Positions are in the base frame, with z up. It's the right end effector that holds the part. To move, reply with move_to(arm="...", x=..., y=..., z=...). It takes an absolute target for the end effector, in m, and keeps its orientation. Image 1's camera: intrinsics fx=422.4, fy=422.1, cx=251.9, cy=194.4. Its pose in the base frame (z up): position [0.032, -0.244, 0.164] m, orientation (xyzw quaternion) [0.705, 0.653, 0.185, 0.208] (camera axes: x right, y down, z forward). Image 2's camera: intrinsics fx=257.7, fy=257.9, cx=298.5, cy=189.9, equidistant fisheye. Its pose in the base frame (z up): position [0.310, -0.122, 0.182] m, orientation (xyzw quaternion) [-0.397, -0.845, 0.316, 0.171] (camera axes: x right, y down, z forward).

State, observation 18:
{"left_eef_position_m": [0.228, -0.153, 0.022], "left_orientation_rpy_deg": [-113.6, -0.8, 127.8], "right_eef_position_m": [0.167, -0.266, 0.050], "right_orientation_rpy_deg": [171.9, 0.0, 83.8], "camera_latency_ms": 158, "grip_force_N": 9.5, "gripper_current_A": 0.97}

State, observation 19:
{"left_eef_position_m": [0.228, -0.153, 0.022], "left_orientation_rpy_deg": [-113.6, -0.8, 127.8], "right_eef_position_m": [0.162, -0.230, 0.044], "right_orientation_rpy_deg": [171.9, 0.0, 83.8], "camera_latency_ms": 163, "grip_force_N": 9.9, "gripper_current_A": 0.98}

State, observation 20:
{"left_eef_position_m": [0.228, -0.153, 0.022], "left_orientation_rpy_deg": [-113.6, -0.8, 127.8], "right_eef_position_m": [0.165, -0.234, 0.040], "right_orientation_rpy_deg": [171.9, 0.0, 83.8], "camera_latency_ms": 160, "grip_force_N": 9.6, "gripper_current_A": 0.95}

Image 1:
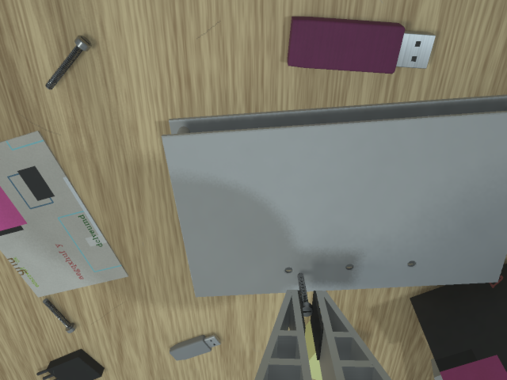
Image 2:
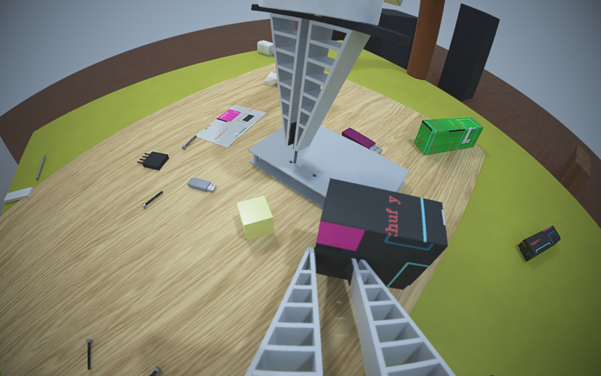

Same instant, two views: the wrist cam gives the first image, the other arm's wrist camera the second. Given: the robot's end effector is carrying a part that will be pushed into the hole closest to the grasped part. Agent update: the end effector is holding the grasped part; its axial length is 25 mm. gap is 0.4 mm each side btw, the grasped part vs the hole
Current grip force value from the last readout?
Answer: 9.6 N

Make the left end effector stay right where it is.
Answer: move_to(arm="left", x=0.228, y=-0.153, z=0.022)
